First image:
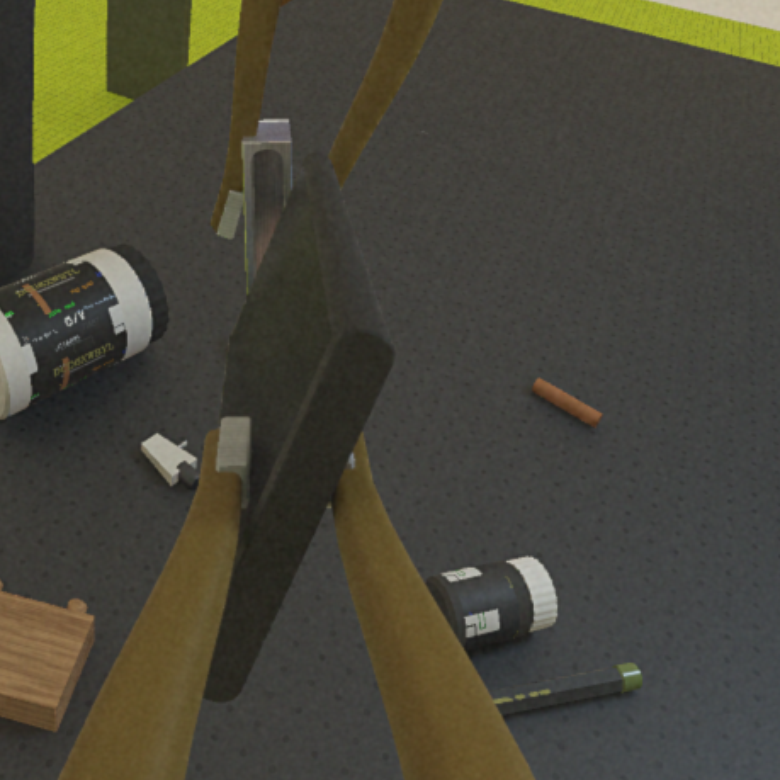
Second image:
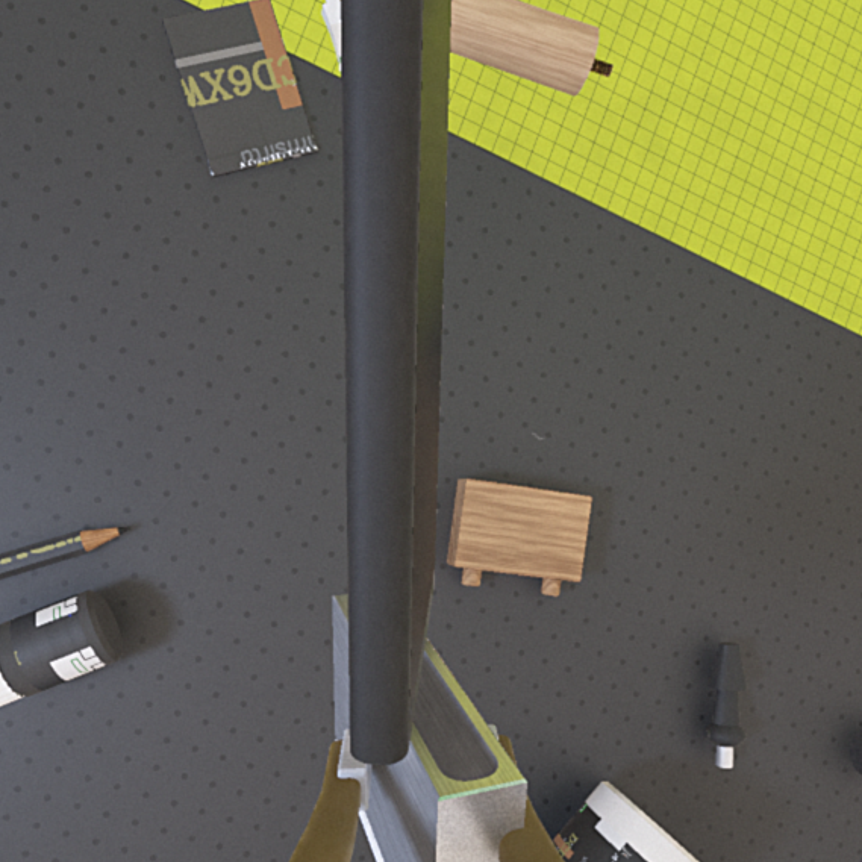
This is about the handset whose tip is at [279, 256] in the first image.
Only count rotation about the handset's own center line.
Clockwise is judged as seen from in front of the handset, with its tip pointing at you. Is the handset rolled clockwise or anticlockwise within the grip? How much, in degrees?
Anticlockwise, 23°

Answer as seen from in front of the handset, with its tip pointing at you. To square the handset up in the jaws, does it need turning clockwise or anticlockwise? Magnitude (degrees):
Clockwise, 23°

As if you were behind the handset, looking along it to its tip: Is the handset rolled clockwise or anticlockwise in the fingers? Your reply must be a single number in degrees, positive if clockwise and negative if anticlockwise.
23
